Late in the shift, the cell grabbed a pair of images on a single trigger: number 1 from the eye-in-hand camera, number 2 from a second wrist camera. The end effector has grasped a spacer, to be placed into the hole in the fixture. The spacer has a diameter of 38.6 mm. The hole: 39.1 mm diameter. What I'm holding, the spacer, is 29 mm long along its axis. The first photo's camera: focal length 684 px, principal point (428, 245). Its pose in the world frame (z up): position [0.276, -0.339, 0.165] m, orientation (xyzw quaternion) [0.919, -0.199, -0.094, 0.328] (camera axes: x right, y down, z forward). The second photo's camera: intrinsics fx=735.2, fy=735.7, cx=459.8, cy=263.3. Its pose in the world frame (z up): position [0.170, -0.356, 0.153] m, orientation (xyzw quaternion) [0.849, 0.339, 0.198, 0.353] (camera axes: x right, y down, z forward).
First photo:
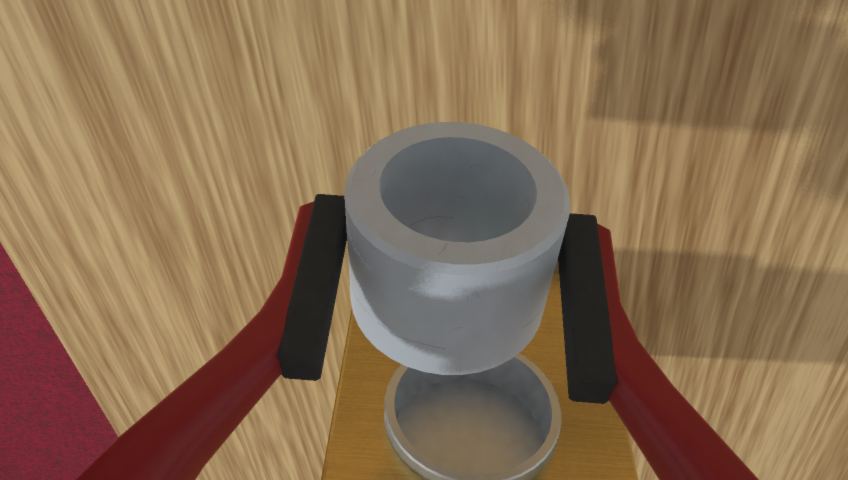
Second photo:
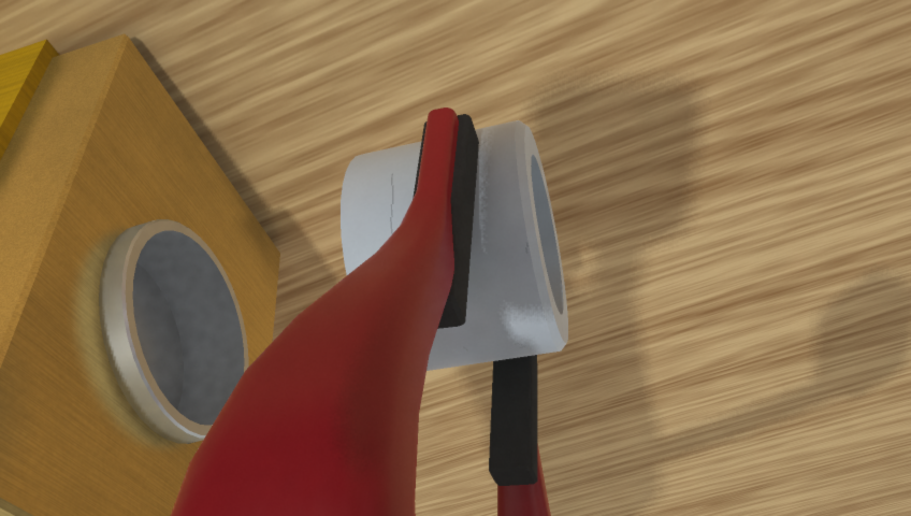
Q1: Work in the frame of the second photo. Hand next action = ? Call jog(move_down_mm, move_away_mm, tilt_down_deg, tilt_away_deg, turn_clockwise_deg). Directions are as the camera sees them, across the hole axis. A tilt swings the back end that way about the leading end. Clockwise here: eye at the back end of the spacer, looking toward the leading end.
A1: jog(2.0, 10.9, -5, 5, 0)
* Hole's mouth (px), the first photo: (473, 403)
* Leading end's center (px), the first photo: (447, 293)
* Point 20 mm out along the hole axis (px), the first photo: (481, 349)
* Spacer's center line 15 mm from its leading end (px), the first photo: (452, 241)
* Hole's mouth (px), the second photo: (195, 326)
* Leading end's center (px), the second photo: (385, 264)
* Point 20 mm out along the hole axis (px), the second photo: (289, 301)
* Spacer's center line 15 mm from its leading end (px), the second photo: (468, 249)
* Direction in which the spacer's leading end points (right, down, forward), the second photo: [-0.96, 0.17, 0.21]
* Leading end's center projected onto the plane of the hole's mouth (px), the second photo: (163, 324)
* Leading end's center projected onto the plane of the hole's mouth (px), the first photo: (435, 421)
